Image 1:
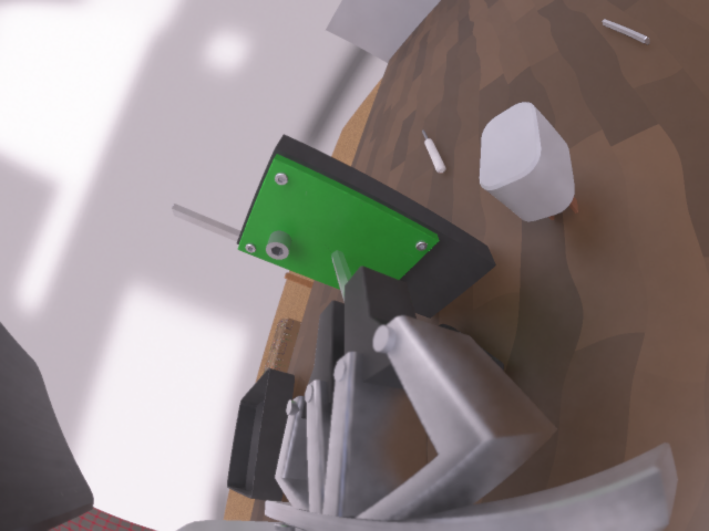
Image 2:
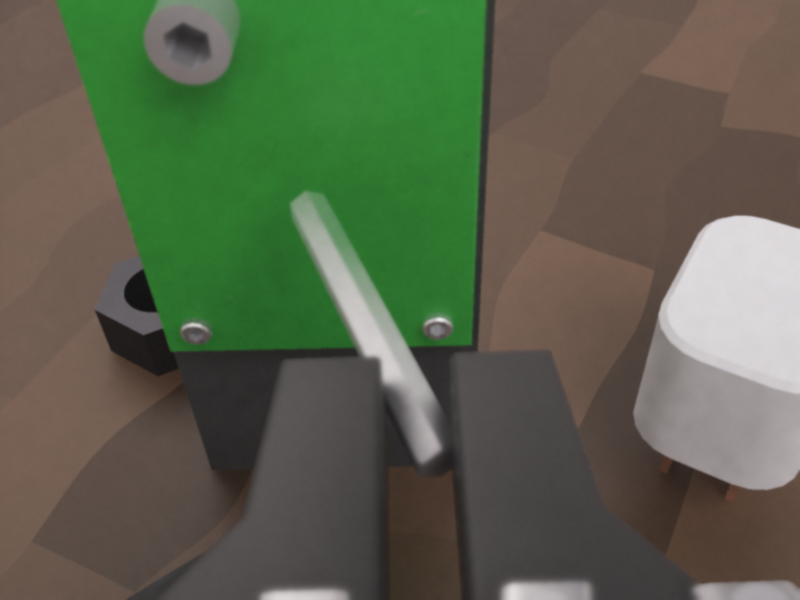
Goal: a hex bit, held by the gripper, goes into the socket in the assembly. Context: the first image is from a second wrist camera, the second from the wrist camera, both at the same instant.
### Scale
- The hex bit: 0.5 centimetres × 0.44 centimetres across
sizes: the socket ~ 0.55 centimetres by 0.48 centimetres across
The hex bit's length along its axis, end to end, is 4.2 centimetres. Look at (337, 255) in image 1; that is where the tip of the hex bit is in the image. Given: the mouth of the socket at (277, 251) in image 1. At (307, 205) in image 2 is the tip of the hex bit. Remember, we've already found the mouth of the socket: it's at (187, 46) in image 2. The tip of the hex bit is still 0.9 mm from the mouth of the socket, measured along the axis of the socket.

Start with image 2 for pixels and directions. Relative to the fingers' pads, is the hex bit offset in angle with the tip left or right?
left
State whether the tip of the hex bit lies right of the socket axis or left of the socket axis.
right
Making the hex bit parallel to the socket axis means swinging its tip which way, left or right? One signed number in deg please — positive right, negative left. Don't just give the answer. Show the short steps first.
Tip at (307, 205)
30 mm back along its center line: (395, 374)
If it were straight, that would be at (283, 390)
The difference has a component of 103.8 px right
At about 9.8 px/mm, that's 103.8 / 9.8 = 10.6 mm
Its tail end leans asin(10.6 / 30) = 21° that way, so its tip points left
Answer: 21
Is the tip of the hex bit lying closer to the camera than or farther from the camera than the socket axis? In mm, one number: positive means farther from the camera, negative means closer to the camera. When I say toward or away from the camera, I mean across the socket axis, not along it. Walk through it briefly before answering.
Image 2: tip at (307, 205), socket at (187, 46)
Image 1: tip at (337, 255), socket at (277, 251)
Let g be the gap along the axis, d the offset away from image 2's camera, and s the offset to the right in image 2
s ≈ 17.3 mm
In image 2 it looks 12.0 mm out along the axis: 0.5 g + 0.85 d - 0.15 s = 12.0
In image 1 it looks 22.7 mm across the axis (right is positive): 0.89 d + 0.46 s = 22.7
Solving: g = 1.0 mm, d = 16.6 mm
Answer: 16.6
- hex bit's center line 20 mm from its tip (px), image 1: (345, 280)
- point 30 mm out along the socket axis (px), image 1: (260, 313)
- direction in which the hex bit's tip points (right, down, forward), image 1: [-0.19, -0.45, 0.88]
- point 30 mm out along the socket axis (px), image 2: (122, 219)
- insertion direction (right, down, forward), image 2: [0.00, -0.70, 0.72]
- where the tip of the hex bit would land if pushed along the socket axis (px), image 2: (307, 201)
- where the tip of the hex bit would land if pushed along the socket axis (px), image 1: (337, 254)
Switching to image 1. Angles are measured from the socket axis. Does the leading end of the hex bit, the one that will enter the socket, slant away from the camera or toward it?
away
